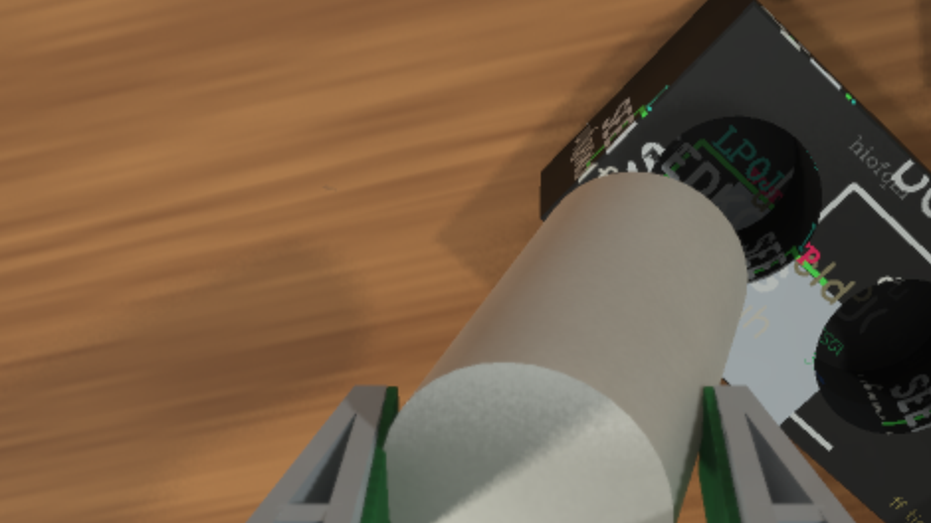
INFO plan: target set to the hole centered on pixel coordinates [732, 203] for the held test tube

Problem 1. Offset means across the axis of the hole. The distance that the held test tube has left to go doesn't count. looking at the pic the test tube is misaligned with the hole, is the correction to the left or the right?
to the right
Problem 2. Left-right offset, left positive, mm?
15.6 mm
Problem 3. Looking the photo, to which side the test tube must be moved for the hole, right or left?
Right
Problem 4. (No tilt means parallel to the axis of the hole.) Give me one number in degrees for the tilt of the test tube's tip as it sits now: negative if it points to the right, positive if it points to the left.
-14°
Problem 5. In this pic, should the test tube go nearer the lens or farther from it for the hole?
Farther
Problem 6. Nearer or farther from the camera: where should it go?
farther
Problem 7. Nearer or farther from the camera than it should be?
nearer
